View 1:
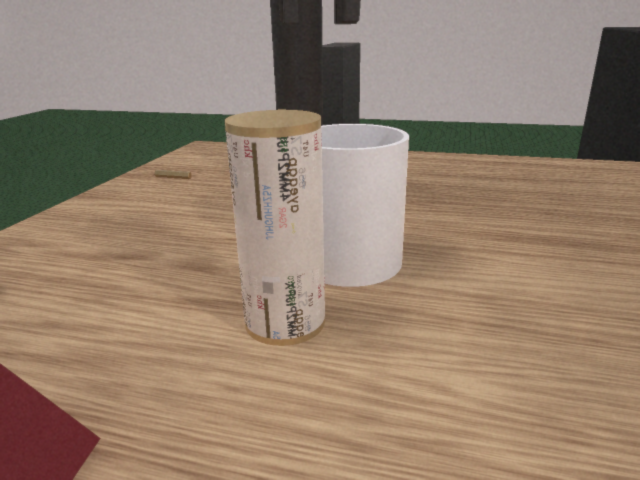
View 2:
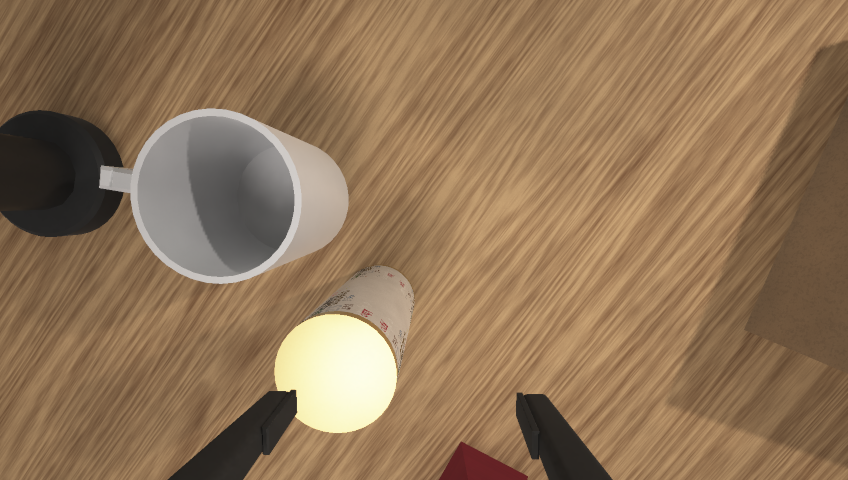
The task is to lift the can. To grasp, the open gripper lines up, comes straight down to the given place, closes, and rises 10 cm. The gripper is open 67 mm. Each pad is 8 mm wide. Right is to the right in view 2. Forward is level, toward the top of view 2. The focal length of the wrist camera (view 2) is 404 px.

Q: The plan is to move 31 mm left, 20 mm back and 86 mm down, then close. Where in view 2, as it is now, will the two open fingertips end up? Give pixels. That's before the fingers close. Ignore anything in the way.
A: (295, 356) and (422, 357)

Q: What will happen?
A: It's held firmly, and lifts cleanly.
